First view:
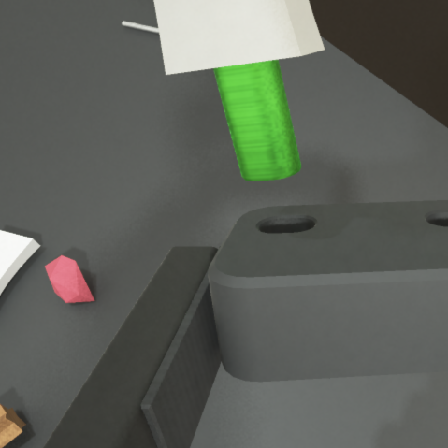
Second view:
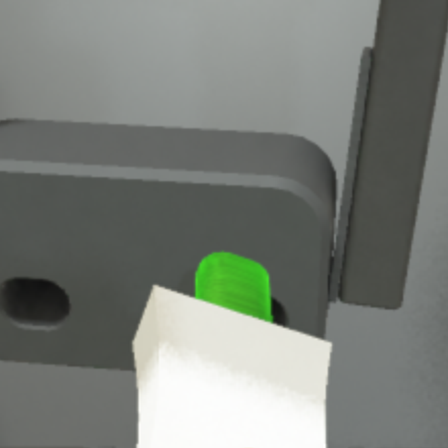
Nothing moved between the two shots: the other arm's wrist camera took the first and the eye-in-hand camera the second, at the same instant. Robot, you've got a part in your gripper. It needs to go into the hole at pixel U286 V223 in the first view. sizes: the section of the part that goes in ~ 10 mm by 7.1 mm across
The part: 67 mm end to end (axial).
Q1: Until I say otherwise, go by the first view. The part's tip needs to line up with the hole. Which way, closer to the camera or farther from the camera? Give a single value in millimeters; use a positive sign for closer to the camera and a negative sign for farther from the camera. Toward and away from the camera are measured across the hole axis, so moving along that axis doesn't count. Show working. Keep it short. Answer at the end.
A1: The first view: tip at (272, 173), hole at (286, 223)
The second view: tip at (232, 277), hole at (249, 319)
Let g be the gap along the axis, d the offset away from the first view's camera, and s the offset to the right in the first view
s ≈ -1.8 mm
In the first view it looks 8.5 mm out along the axis: 0.93 g + 0.38 d = 8.5
In the second view it looks -5.0 mm out along the axis: 0.5 g + 0.81 d + 0.31 s = -5.0
Solving: g = 15.2 mm, d = -14.9 mm
So: -14.9
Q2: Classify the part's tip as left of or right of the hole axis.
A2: left
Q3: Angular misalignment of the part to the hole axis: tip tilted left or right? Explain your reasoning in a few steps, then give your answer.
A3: Tip at (272, 173)
20 mm back along its center line: (242, 47)
If it were straight, that would be at (260, 46)
The difference has a component of 18.3 px left
At about 6.85 px/mm, that's 18.3 / 6.85 = 2.7 mm
Its tail end leans asin(2.7 / 20) = 8° that way, so its tip points right
So: right
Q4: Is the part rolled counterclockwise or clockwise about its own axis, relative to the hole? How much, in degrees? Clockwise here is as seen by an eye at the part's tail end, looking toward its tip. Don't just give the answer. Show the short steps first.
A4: Across its tip, its midline runs from (247, 174) to (298, 172)
Matched to the hole, that would run from (243, 178) to (300, 169)
So it's rolled about 20° clockwise
So: clockwise, 20°
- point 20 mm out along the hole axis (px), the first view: (278, 126)
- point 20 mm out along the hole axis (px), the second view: (231, 388)
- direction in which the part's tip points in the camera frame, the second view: [-0.01, -0.52, 0.85]
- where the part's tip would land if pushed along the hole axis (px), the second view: (246, 232)
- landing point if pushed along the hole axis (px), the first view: (280, 255)
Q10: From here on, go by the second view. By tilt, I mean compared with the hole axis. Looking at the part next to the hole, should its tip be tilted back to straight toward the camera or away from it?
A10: Its tip should be tilted back toward the camera.
